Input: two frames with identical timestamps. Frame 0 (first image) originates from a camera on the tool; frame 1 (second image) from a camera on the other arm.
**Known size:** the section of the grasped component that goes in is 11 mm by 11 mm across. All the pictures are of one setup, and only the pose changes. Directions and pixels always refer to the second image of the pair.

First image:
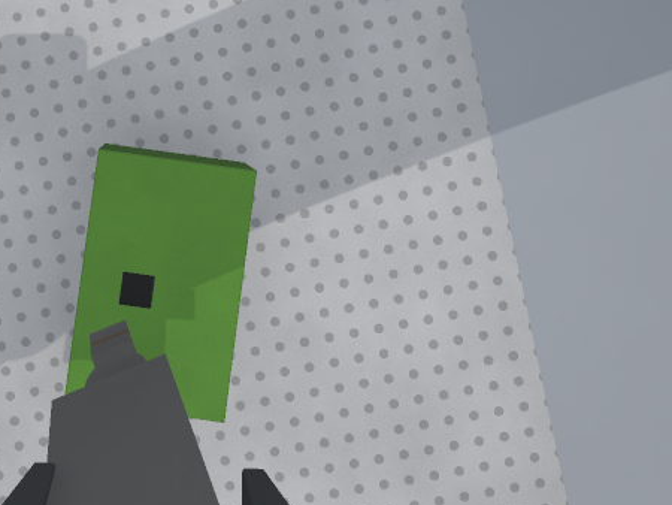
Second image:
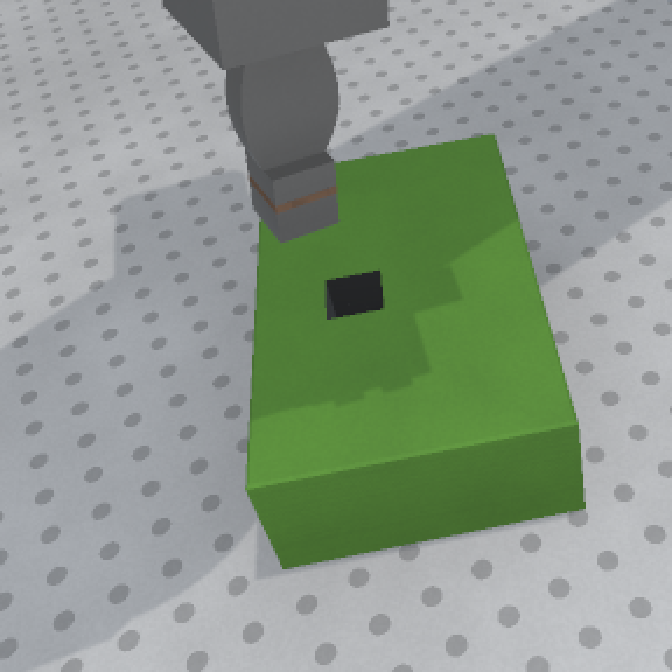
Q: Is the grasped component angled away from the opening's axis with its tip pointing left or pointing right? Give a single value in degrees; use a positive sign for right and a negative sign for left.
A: -8.9
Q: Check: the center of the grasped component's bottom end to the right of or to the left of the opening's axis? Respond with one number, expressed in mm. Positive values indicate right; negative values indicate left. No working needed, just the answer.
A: -6.1
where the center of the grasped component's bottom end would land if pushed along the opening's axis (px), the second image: (329, 322)

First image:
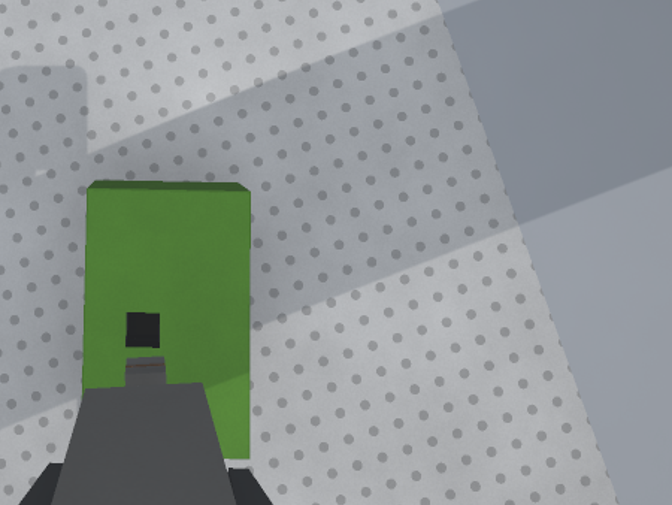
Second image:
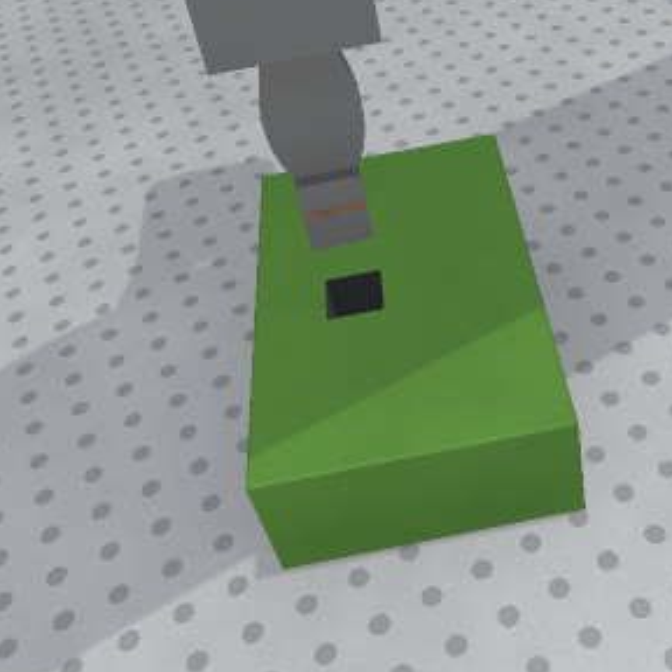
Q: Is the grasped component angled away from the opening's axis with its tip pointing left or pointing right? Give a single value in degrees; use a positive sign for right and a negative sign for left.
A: -1.7
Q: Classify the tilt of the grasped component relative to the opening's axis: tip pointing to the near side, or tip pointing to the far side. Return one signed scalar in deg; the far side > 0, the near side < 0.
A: -6.4
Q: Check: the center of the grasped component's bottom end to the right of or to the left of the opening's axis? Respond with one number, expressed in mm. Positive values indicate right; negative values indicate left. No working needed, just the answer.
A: 0.9
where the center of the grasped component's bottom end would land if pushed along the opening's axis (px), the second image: (363, 309)

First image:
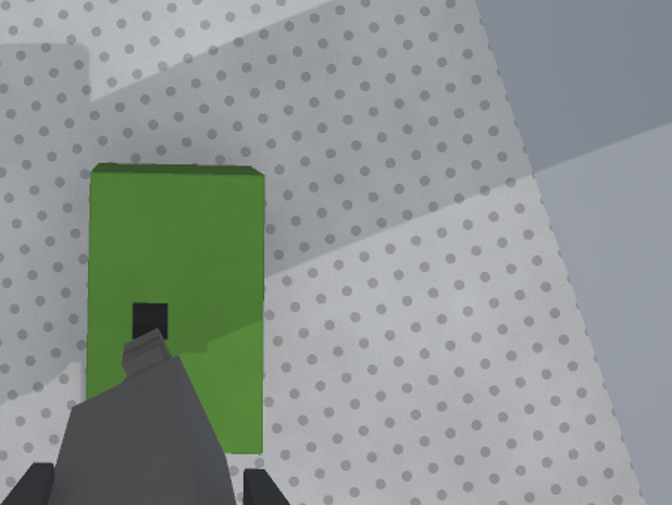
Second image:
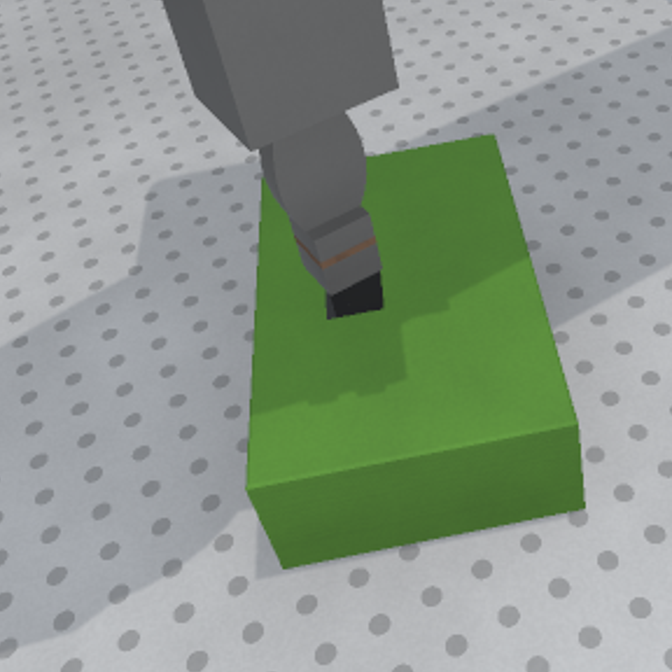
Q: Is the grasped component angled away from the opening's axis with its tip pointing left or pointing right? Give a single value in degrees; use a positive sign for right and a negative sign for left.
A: -0.6
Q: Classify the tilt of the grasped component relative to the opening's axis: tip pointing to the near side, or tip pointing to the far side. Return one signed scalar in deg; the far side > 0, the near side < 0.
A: -2.5
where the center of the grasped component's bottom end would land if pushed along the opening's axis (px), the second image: (354, 310)

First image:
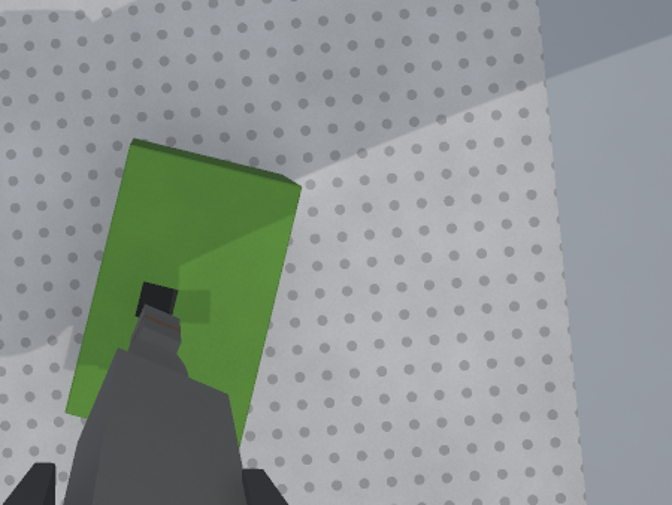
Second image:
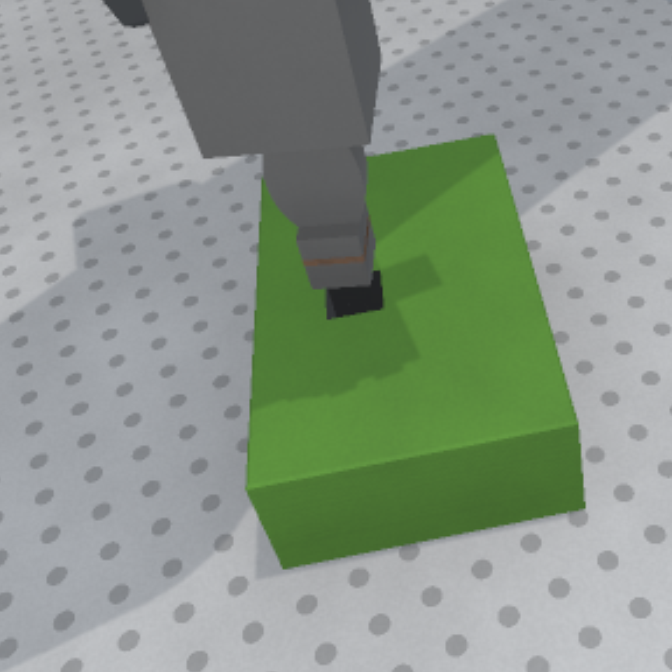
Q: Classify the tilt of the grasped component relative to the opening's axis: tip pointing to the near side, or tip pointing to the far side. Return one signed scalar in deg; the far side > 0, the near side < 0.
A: 3.7
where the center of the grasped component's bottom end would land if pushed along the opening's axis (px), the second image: (355, 304)

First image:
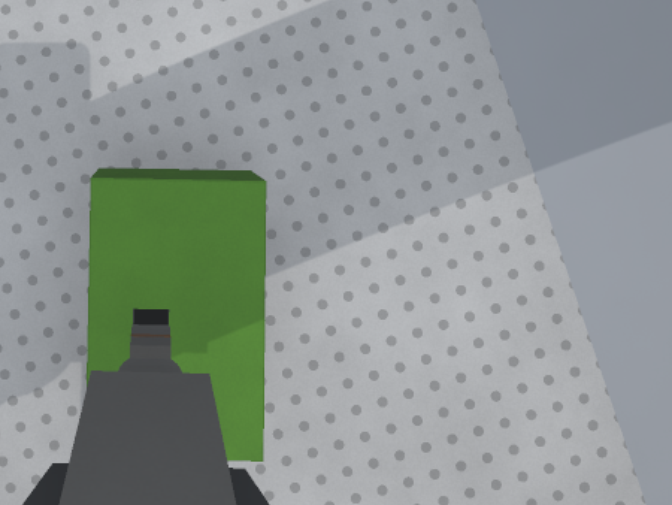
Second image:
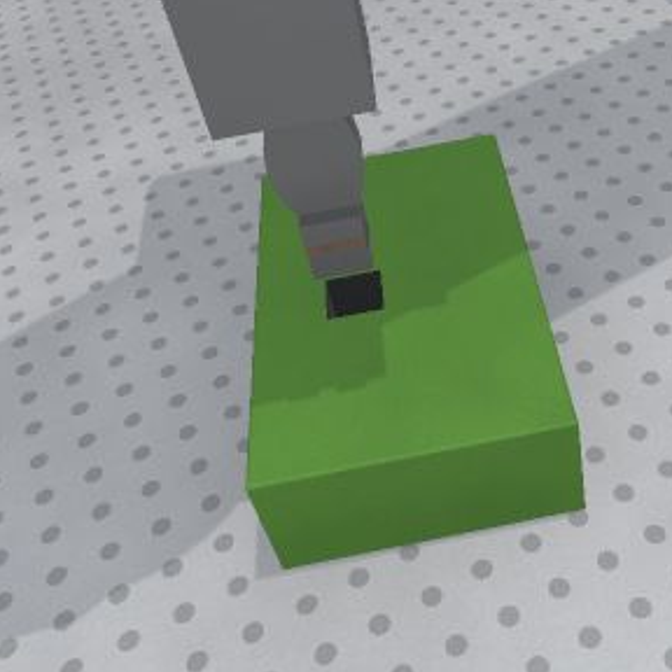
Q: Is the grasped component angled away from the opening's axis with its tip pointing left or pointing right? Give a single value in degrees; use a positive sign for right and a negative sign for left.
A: 0.0
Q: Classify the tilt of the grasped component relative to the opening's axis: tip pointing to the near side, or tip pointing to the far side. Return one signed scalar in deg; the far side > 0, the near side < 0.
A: 0.0
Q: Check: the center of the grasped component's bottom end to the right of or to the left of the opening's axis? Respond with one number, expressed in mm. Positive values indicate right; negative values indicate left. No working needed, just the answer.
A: 0.0
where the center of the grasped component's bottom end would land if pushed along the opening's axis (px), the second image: (354, 294)
